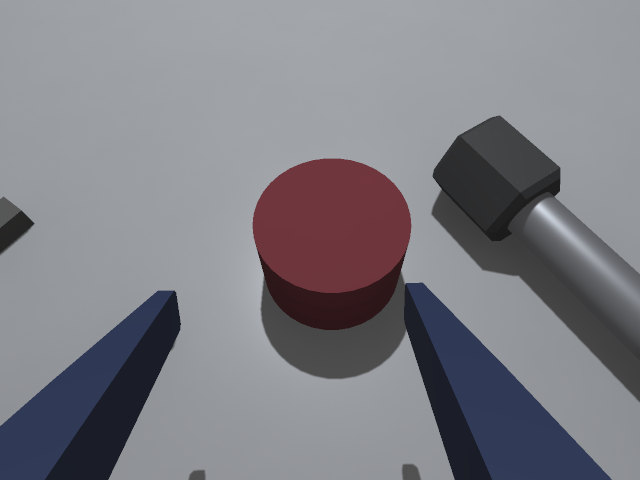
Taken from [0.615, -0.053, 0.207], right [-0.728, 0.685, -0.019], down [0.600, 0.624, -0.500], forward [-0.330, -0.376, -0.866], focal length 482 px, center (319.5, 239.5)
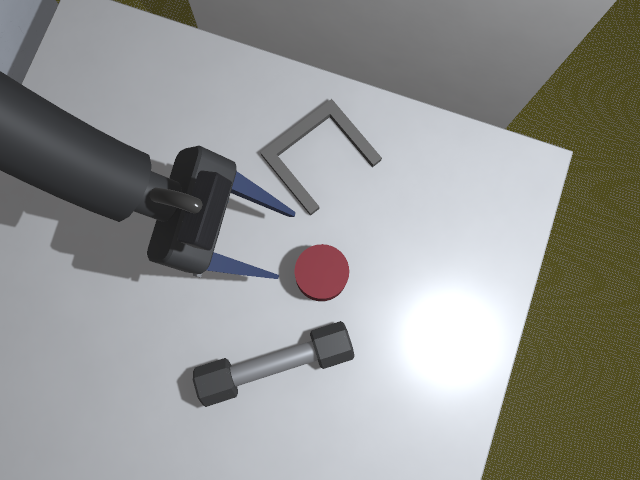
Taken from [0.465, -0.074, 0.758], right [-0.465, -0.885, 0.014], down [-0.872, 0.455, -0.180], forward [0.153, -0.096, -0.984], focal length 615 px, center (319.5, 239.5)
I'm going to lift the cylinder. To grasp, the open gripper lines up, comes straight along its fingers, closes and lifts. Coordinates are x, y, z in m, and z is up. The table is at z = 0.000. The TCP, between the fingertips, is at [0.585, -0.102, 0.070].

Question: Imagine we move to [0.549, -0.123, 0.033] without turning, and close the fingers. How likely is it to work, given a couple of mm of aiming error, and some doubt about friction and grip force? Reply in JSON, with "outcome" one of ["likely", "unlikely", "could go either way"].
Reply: {"outcome": "likely"}

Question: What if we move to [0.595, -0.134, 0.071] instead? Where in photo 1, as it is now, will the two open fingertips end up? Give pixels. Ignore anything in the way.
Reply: [94, 260] and [308, 253]

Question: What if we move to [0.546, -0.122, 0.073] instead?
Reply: [235, 191] and [436, 185]
